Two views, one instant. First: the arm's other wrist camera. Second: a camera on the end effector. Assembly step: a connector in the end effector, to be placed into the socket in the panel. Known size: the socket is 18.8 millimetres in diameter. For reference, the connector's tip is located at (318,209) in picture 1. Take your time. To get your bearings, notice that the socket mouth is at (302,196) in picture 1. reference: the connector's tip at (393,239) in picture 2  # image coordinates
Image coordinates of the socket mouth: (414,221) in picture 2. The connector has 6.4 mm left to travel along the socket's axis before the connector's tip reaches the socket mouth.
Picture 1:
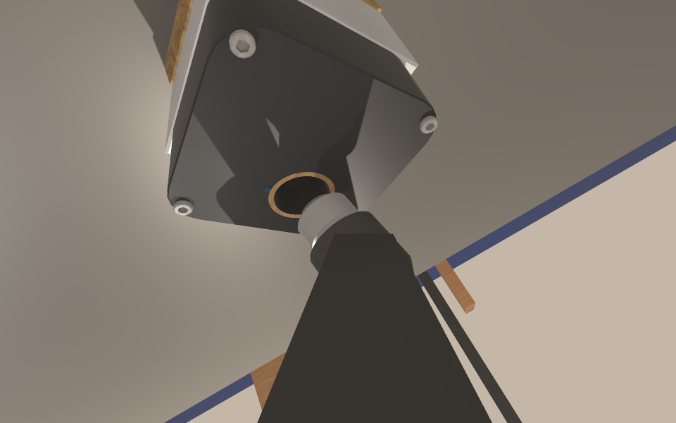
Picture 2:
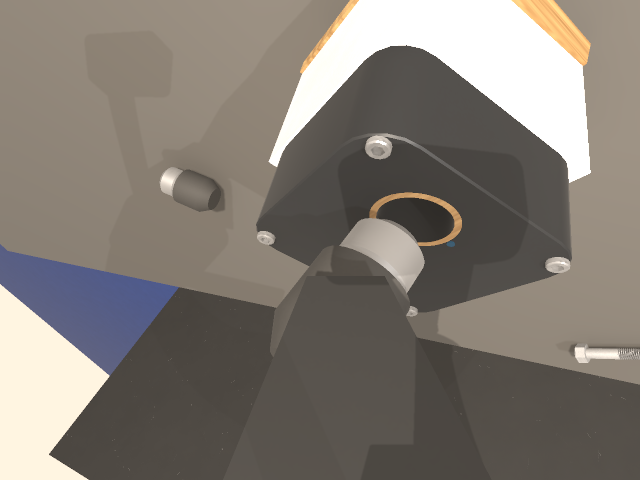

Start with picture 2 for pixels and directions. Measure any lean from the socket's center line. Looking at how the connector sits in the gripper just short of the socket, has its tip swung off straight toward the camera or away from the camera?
Its tip has swung 3° away from the camera.
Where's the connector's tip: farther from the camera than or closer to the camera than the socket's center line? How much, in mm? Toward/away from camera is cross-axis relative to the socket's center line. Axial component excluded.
closer, 1 mm
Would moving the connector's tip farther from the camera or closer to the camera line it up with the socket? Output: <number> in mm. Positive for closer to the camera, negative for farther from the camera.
-1
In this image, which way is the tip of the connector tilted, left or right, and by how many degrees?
Right, 21 degrees
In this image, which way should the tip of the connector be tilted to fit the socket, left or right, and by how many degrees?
Left, 21 degrees
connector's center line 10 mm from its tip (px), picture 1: (335,230)
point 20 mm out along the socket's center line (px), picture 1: (313,246)
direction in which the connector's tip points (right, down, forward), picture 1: [-0.57, -0.66, 0.49]
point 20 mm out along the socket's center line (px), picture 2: (402,294)
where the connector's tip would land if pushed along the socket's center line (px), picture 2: (397,217)
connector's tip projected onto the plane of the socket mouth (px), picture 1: (314,194)
